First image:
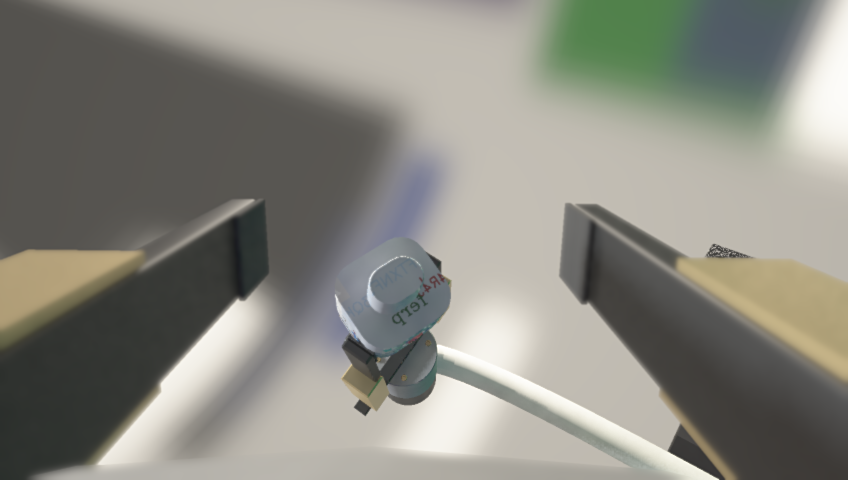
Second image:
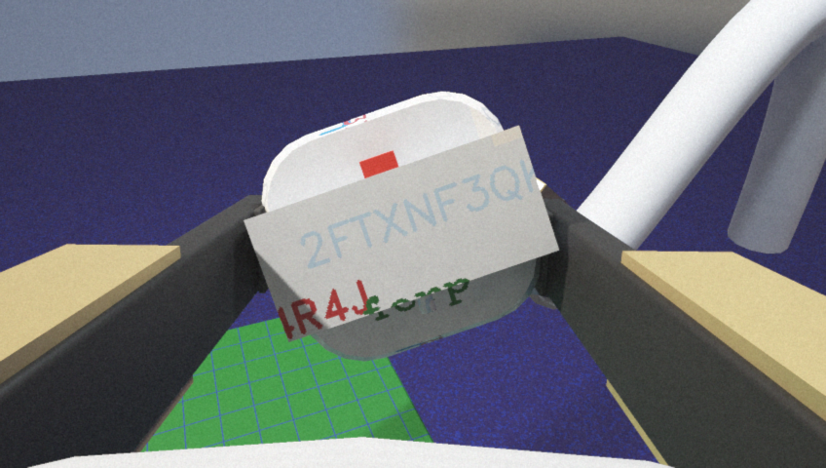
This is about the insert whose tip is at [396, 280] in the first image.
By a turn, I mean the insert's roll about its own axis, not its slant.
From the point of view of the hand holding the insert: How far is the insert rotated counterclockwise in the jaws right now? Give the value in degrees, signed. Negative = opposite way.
+20
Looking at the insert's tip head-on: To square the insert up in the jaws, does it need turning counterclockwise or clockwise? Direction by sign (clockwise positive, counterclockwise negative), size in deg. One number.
-20
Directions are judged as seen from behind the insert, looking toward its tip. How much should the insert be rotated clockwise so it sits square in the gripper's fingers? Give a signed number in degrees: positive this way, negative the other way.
+20
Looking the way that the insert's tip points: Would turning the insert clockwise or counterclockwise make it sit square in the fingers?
Clockwise
